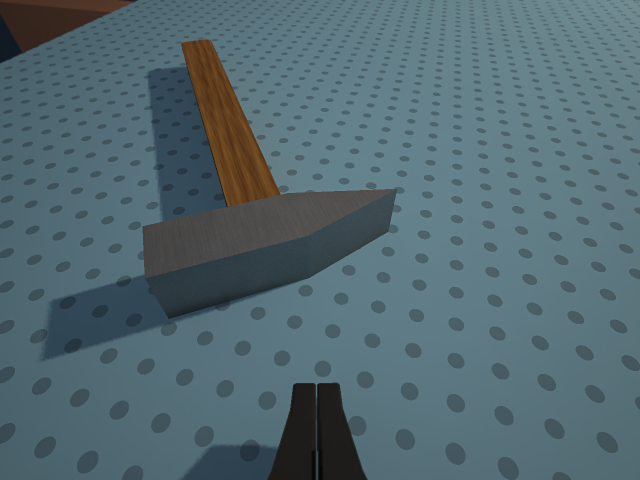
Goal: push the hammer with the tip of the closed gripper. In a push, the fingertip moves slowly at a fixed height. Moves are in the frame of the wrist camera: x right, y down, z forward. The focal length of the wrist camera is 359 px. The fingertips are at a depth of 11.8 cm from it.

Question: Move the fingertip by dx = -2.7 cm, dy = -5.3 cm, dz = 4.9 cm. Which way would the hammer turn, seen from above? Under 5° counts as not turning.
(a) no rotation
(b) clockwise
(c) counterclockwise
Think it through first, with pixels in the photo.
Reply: The push goes from (316, 408) to (259, 244).
In the photo, it goes mostly up.
The center of mass is at (253, 222).
The push's line passes through the center of mass.
Pushing up, through the center of mass, slides it with almost no turn.
Answer: a

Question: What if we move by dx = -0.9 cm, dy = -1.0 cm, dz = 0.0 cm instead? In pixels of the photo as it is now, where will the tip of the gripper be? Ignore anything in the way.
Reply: (289, 378)

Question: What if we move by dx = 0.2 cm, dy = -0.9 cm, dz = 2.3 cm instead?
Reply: (323, 358)

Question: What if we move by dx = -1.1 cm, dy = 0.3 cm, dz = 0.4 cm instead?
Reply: (284, 410)

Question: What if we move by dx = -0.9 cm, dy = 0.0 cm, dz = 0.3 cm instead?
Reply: (288, 403)
